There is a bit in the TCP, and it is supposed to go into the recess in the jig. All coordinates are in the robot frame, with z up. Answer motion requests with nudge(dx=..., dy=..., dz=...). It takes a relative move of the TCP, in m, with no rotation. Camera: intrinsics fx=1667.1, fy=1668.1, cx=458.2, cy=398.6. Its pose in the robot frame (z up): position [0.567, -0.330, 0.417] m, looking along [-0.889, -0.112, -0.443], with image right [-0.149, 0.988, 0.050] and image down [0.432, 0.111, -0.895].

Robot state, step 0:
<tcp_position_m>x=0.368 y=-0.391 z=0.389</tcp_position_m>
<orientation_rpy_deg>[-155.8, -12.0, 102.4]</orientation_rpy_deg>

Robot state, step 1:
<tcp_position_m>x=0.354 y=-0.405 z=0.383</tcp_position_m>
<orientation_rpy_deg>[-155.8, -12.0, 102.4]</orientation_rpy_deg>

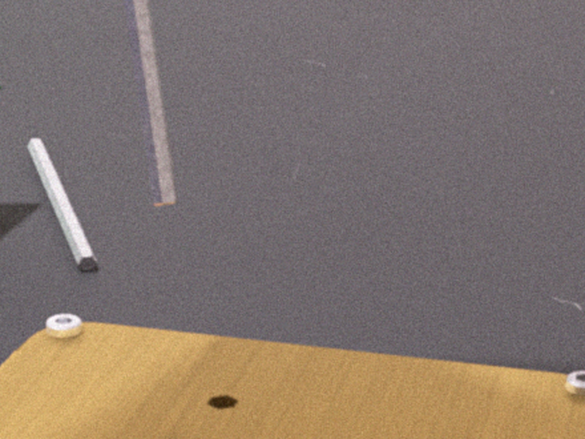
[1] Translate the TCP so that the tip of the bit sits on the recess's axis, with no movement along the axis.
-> nudge(dx=0.018, dy=0.013, dz=0.000)
